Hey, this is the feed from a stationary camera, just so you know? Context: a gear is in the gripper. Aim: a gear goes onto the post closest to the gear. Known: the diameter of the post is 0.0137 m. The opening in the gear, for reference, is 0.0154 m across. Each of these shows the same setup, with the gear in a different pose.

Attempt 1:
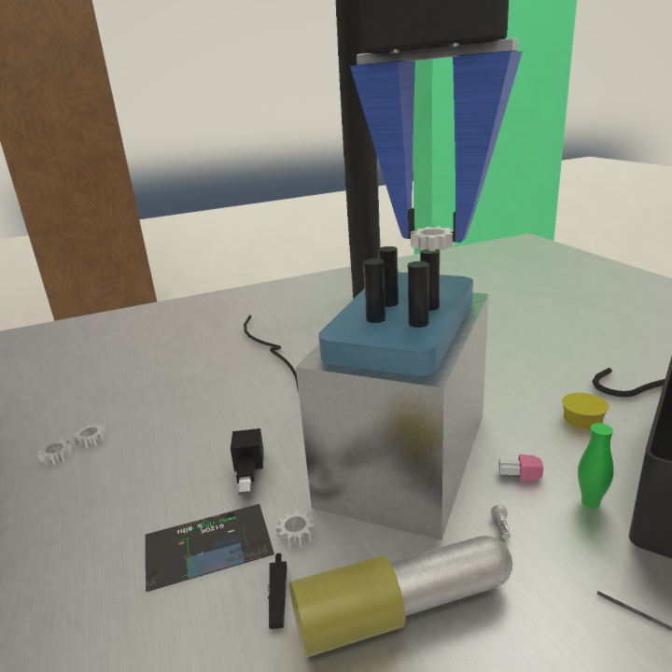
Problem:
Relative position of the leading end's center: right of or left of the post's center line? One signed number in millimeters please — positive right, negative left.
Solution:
9.3

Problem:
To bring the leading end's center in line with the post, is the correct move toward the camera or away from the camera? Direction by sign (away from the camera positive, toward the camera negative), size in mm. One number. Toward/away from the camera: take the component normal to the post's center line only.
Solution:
3.3

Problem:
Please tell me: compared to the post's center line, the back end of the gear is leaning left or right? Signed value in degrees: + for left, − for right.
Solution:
0
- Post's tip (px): [418, 264]

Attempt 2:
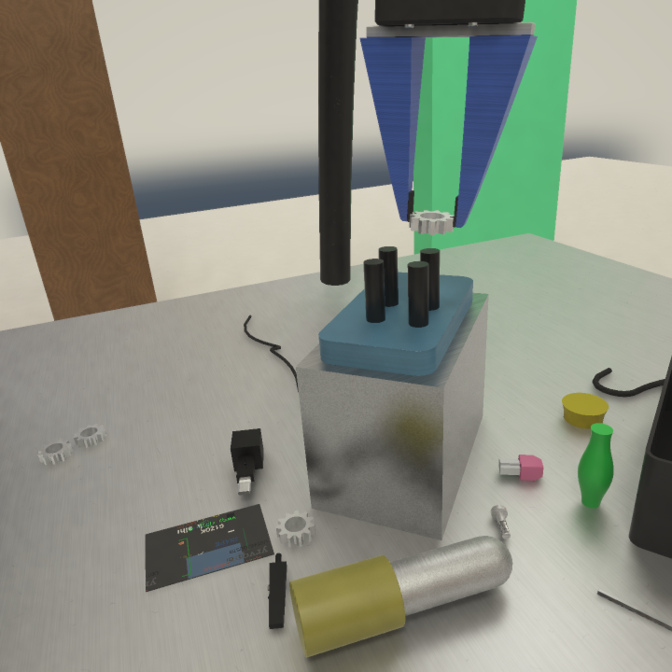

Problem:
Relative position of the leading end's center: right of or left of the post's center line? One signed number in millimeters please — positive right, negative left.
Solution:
8.4

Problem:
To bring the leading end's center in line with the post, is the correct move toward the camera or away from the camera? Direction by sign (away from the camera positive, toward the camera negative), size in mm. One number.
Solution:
3.4

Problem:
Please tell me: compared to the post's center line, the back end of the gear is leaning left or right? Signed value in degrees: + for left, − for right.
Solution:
-4
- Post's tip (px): [418, 264]

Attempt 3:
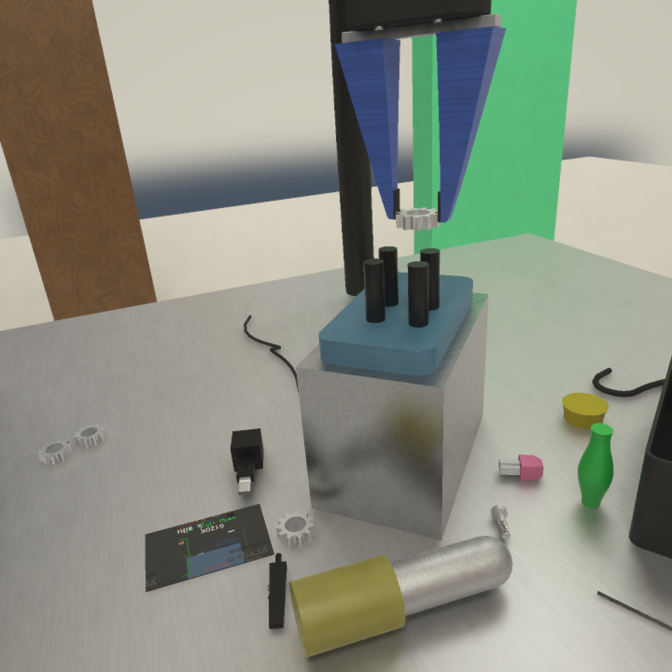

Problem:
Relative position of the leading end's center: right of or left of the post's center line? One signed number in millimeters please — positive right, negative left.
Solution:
0.0

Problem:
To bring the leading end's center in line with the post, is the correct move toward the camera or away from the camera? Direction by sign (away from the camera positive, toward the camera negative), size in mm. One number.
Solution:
0.0

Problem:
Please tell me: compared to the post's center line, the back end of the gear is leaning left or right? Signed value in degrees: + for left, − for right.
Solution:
0
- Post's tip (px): [418, 264]

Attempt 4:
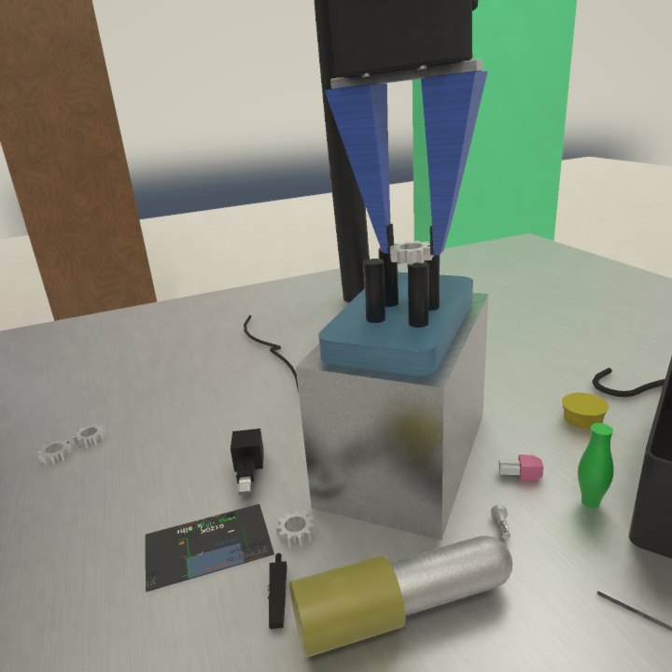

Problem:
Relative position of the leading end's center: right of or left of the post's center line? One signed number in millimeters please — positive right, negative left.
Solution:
-4.0

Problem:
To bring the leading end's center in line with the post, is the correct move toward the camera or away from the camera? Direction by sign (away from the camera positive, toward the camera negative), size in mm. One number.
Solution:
-1.2

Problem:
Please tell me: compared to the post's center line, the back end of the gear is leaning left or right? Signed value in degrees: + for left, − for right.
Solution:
2
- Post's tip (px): [418, 264]

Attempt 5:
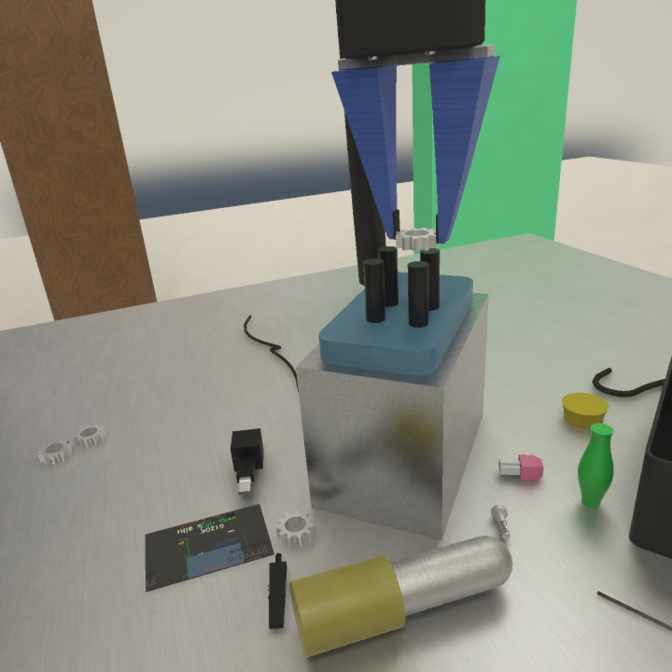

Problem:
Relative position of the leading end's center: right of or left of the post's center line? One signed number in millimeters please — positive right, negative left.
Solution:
-0.5

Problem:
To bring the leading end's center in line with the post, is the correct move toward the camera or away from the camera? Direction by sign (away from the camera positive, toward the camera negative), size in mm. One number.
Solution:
-1.6

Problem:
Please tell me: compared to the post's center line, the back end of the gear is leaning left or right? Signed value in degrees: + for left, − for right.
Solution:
0
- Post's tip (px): [418, 264]

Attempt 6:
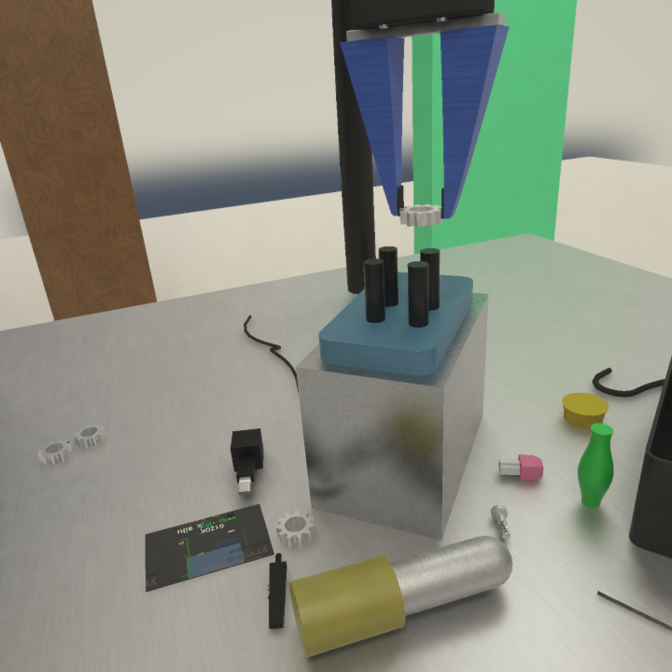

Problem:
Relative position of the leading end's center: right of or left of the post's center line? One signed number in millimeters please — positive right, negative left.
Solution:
2.3

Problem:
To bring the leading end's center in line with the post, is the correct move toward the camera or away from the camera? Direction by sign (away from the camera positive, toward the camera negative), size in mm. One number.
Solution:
-5.4

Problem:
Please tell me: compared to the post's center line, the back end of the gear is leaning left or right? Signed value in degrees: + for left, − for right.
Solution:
0
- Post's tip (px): [418, 264]
